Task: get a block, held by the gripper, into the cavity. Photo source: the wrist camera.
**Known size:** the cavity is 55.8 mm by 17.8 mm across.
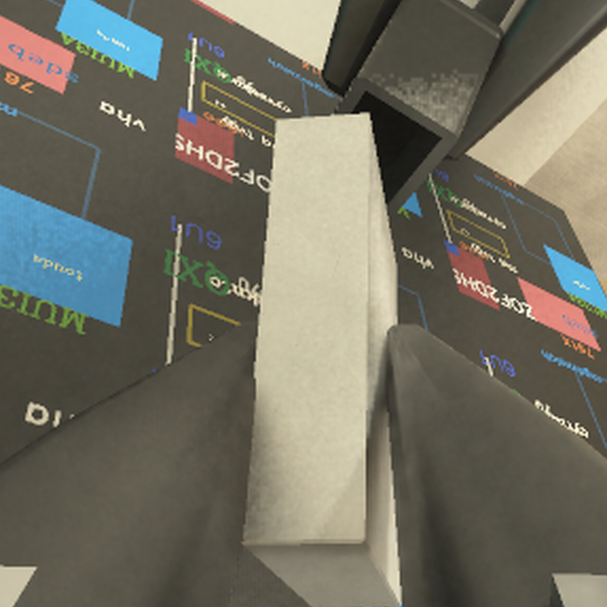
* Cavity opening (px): (350, 188)
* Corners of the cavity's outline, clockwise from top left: (365, 90), (442, 138), (338, 265), (276, 229)
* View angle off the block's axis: 55.2°
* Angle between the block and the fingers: 44.5°
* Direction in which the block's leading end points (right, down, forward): [0.01, -0.84, 0.54]
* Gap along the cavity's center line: 9 mm
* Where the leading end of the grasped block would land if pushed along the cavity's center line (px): (359, 171)
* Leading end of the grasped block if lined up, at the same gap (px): (335, 217)

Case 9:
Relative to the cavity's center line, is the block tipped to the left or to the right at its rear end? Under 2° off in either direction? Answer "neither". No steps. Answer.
Right

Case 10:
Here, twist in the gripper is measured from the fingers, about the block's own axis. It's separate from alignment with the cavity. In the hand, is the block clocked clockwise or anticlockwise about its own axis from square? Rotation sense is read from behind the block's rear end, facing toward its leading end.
Anticlockwise

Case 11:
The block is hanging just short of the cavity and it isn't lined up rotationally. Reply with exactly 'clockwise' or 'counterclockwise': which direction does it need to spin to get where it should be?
clockwise

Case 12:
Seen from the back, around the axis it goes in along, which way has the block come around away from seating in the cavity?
Counterclockwise

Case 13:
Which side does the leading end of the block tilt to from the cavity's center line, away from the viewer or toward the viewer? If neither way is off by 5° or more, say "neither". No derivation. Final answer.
neither

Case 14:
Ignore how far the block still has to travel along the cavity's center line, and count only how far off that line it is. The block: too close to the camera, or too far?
Too close
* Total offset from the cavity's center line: 7 mm
